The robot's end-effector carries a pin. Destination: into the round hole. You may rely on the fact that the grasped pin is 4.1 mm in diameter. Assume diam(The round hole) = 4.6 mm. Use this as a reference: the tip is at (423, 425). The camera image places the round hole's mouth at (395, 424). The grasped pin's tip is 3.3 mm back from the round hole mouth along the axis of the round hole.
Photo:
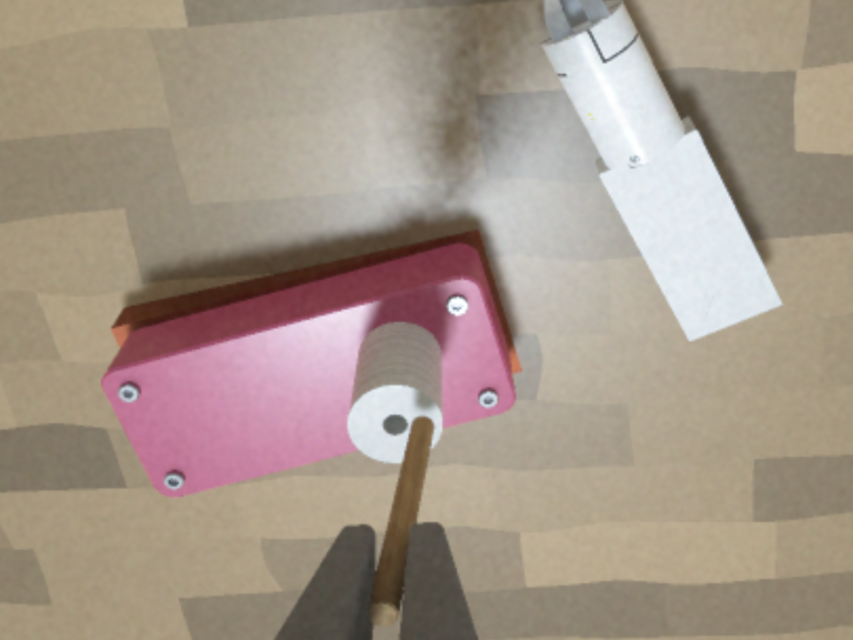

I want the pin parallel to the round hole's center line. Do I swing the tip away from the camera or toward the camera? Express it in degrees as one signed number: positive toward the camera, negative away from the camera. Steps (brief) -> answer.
If it were straight, the pin would be seen about 41° from end-on
It's seen about 37° from end-on
Its back end leans 41 - 37 = 4° toward the camera, so its tip points away from the camera
=> 4
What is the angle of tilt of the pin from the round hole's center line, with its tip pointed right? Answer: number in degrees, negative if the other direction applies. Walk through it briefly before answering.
Tip at (423, 425)
30 mm back along its center line: (392, 567)
If it were straight, that would be at (419, 582)
The difference has a component of 27.9 px left
At about 7.43 px/mm, that's 27.9 / 7.43 = 3.8 mm
Its back end leans asin(3.8 / 30) = 7° that way, so its tip points right
=> 7
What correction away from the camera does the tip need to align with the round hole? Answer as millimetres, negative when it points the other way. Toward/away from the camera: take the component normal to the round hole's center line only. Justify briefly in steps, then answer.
Tip at (423, 425), round hole at (395, 424)
Gap along the axis ≈ 3.3 mm
Pushed straight in, it lands at (423, 411)
Its miss has a component of 13.8 px toward the camera
Scale that way ≈ 4.67 px/mm
Offset = 13.8 / 4.67 = 3.0 mm
=> 3.0
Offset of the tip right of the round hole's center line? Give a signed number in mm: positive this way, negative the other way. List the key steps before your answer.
Tip at (423, 425), round hole at (395, 424)
Gap along the axis ≈ 3.3 mm
Pushed straight in, it lands at (423, 411)
Its miss has a component of 27.6 px right
Scale that way ≈ 5.69 px/mm
Offset = 27.6 / 5.69 = 4.9 mm
=> 4.9
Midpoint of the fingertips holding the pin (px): (393, 563)
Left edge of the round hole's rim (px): (382, 424)
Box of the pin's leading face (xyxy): [411, 414, 434, 435]
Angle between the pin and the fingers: 17 deg
